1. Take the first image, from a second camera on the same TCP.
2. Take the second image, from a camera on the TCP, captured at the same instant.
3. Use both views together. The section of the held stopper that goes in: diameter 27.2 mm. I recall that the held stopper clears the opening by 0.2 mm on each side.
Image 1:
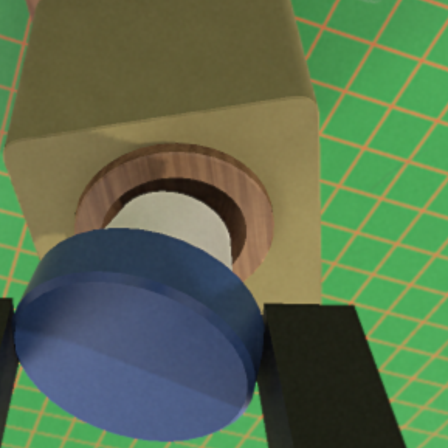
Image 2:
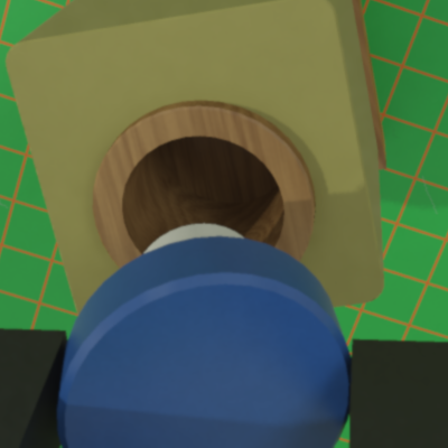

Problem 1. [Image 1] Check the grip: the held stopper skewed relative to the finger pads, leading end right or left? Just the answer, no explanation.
right

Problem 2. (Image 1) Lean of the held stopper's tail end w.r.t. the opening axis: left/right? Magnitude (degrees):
left, 14°

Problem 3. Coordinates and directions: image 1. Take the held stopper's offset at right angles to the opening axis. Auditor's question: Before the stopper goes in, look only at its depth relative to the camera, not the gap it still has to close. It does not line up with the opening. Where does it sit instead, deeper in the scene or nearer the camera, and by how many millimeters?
Nearer the camera, 8 mm

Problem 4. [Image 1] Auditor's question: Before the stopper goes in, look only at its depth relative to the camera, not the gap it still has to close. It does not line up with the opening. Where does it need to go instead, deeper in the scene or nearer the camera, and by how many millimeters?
Deeper in the scene, 8 mm
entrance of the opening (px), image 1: (173, 236)
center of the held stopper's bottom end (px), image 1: (172, 239)
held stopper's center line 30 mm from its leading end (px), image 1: (128, 368)
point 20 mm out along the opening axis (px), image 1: (175, 312)
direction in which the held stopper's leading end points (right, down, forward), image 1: [0.27, -0.72, 0.64]
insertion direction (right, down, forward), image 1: [0.04, -0.73, 0.68]
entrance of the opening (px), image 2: (203, 211)
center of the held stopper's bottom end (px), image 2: (198, 281)
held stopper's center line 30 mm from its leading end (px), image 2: (211, 407)
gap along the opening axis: 9 mm
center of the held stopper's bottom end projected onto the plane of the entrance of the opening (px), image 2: (208, 250)
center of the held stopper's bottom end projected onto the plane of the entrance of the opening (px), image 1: (171, 205)

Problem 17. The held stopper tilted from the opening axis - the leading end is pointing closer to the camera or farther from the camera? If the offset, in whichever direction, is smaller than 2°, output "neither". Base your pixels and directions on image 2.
farther

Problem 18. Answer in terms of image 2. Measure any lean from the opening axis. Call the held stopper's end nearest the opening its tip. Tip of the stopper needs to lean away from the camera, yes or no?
No

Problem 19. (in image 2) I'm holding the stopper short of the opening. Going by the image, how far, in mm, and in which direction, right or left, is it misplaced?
3 mm, right

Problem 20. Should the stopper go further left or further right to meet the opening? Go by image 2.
left
